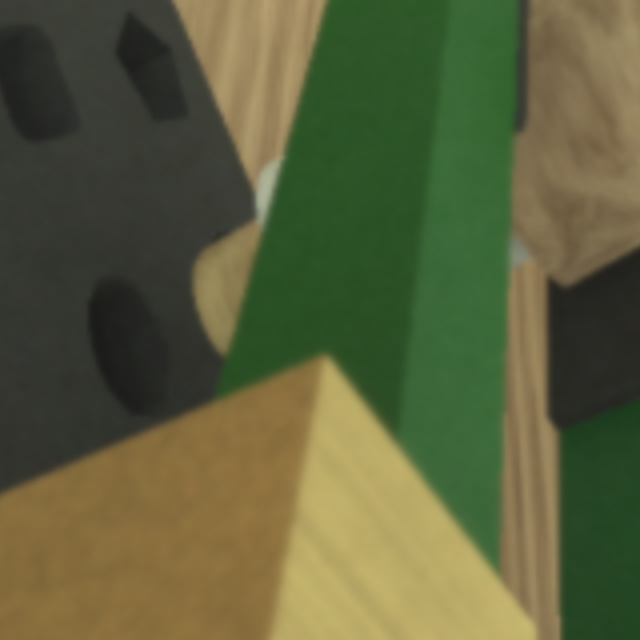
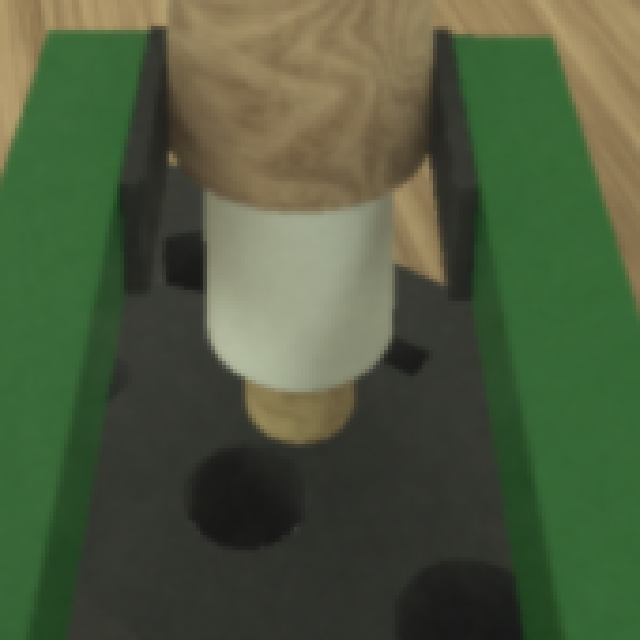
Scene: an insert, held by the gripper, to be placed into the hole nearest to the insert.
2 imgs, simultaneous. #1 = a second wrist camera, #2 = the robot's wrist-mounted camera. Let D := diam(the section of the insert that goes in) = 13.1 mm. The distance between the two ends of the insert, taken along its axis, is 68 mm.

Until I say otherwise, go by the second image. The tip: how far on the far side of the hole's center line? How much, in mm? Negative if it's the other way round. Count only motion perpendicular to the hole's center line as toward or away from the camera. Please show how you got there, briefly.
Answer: The second image: tip at (299, 401), hole at (247, 493)
The first image: tip at (225, 309), hole at (131, 344)
Let g be the gap along the axis, d the offset away from the second image's camera, and s the offset to the right in the second image
s ≈ 6.3 mm
In the second image it looks 8.9 mm out along the axis: 0.71 g + 0.7 d - 0.02 s = 8.9
In the first image it looks 1.7 mm across the axis (down is positive): -0.57 d + 0.82 s = 1.7
Solving: g = 6.7 mm, d = 6.1 mm
Answer: +6.1
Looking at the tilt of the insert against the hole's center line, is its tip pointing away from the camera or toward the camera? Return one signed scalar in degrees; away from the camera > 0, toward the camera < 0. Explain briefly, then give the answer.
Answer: If it were straight, the insert would be seen about 48° from end-on
It's seen about 48° from end-on
Its rear end leans 48 - 48 = 0°
Answer: 0
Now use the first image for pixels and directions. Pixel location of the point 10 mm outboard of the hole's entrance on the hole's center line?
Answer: (214, 297)
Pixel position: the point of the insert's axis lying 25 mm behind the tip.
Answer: (421, 195)
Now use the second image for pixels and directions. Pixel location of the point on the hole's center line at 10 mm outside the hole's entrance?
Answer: (246, 417)
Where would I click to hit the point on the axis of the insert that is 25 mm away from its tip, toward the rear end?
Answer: (299, 213)
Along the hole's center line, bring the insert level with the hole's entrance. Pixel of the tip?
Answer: (299, 449)
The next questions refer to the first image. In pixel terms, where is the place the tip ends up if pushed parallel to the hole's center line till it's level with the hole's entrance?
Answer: (173, 339)
